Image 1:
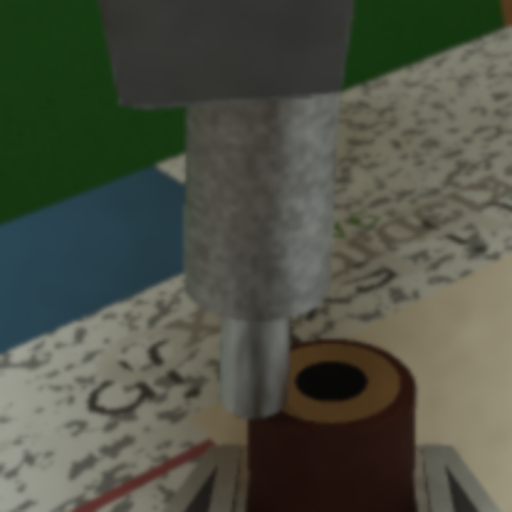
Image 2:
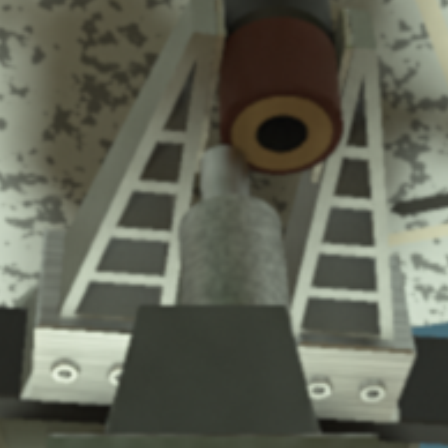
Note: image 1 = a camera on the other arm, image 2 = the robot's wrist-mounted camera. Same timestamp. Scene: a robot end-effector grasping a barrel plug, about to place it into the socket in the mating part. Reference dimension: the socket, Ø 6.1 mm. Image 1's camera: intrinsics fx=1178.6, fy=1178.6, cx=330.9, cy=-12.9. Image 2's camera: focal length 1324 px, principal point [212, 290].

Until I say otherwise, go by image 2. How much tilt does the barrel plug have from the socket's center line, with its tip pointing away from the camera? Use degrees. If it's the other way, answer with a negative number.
-1
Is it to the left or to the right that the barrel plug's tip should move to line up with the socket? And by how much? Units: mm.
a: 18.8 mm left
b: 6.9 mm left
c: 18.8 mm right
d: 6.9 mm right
d
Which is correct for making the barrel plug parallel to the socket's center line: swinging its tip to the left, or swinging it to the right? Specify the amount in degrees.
2° right
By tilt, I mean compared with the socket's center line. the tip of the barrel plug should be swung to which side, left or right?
right
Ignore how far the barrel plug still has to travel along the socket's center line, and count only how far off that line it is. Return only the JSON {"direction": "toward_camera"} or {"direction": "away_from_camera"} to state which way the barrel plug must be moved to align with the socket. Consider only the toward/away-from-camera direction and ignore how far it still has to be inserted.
{"direction": "toward_camera"}
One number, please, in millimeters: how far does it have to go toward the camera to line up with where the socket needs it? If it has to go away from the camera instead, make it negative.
+2.8 mm
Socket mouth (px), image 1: [331, 381]
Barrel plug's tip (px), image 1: [253, 405]
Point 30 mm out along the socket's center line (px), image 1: [331, 37]
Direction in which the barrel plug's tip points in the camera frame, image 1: [-0.04, 0.96, 0.26]
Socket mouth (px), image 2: [281, 133]
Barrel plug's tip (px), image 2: [222, 157]
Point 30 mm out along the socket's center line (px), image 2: [297, 343]
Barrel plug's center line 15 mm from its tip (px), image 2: [231, 256]
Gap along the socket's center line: 0.4 mm
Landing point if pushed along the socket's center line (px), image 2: [222, 154]
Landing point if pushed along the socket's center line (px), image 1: [253, 410]
